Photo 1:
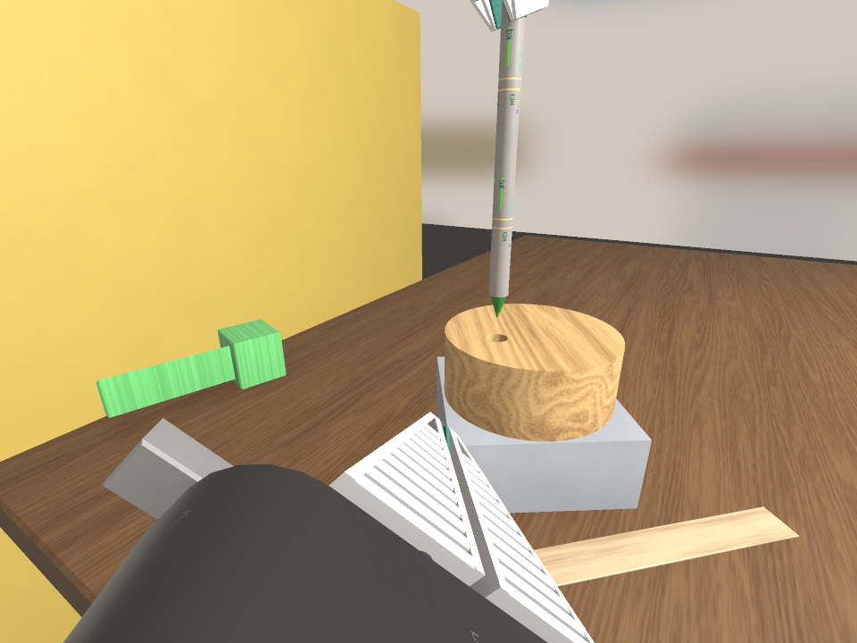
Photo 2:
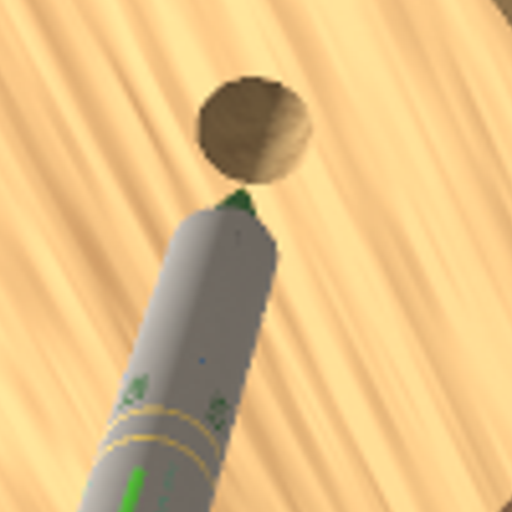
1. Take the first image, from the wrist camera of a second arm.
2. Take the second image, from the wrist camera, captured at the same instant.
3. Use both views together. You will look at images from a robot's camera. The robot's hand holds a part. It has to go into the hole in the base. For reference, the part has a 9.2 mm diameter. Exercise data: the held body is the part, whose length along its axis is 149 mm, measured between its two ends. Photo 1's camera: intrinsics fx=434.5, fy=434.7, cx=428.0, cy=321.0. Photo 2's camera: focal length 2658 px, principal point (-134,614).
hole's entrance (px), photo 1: (496,337)
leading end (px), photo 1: (497,317)
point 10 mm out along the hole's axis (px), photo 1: (498,319)
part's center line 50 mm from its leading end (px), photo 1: (502,213)
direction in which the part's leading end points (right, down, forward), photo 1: [0.01, 0.93, 0.36]
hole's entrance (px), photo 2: (254,131)
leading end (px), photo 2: (243,192)
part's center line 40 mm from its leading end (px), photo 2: (168,432)
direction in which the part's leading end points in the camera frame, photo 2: [0.25, -0.58, 0.77]
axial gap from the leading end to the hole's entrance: 10.9 mm
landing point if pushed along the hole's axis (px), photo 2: (260,136)
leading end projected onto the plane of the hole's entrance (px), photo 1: (496,337)
